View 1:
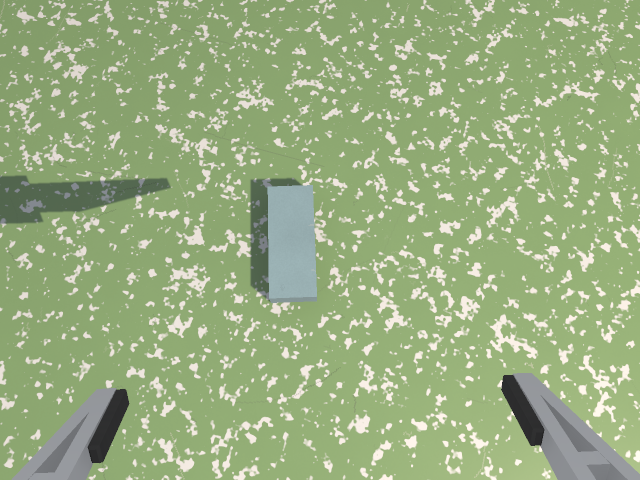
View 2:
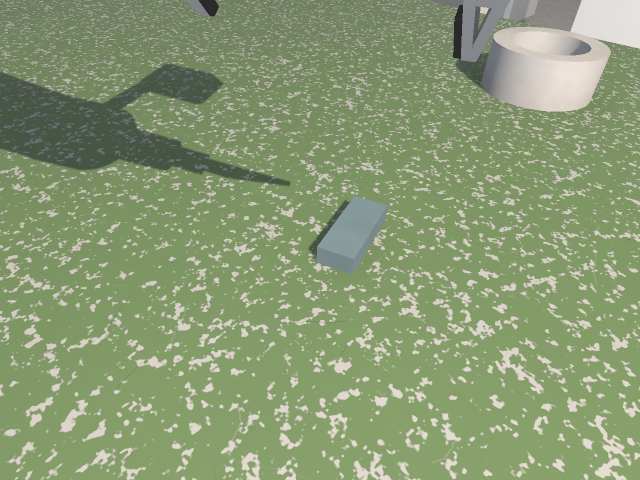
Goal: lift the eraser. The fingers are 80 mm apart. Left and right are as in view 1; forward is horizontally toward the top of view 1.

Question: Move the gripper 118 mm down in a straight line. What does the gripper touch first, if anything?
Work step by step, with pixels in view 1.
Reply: Path of the gripper's tip: (316, 388) to (316, 391)
Height above the table: 144 mm to 26 mm
Nothing is in the way.
Answer: Nothing
